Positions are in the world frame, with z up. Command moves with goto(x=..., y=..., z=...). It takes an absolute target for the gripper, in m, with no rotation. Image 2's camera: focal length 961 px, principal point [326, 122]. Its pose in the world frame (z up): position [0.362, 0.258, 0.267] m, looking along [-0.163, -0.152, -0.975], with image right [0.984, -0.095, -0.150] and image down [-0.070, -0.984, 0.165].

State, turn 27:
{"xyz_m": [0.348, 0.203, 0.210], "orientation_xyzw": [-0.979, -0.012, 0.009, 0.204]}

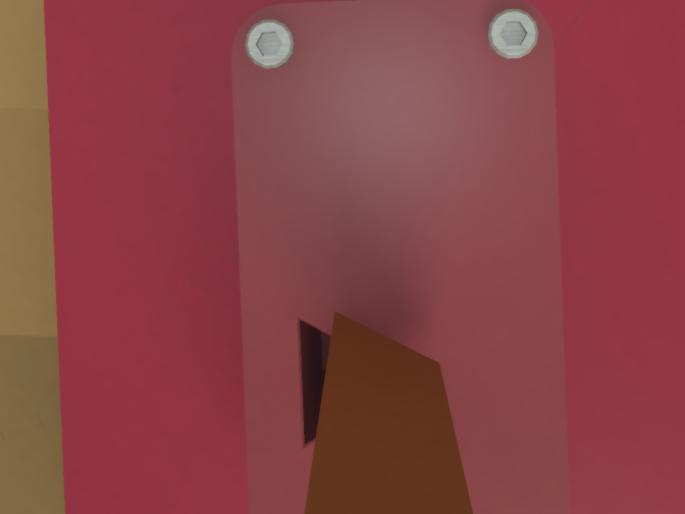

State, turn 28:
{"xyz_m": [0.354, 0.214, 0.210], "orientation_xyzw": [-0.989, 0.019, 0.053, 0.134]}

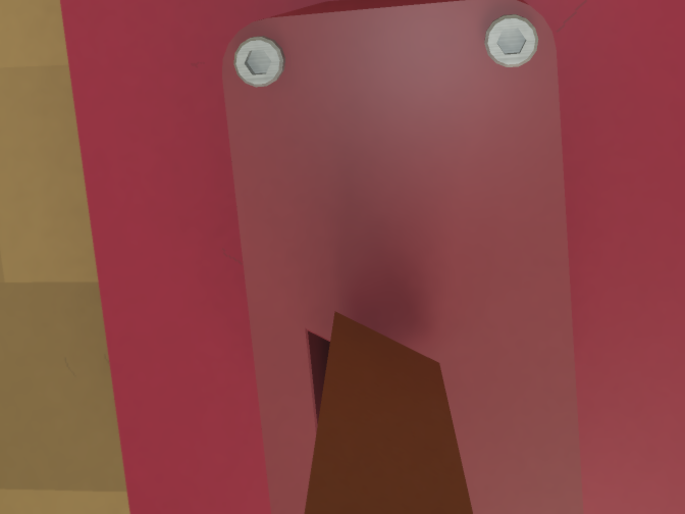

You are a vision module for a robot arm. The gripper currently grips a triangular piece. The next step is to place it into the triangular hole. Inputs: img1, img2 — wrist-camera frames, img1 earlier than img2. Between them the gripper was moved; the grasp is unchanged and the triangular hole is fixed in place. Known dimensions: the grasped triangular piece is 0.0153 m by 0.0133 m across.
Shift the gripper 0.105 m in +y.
goto(x=0.354, y=0.319, z=0.210)
